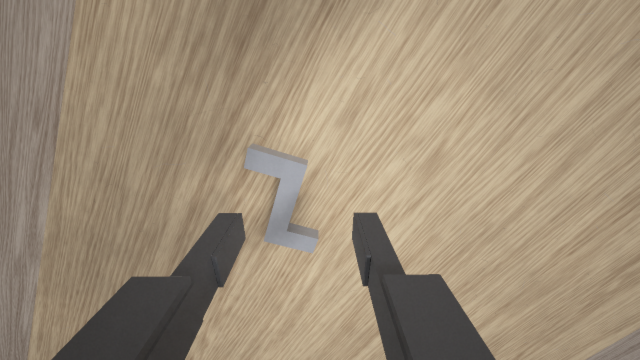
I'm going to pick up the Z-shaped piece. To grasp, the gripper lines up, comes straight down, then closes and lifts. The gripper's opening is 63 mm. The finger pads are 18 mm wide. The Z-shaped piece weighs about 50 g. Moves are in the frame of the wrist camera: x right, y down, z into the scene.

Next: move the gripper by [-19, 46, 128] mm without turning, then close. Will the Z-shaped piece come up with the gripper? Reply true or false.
false

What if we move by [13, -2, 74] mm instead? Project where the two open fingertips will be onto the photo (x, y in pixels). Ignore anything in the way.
[286, 206] and [355, 206]

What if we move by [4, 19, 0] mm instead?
[250, 258] and [359, 258]
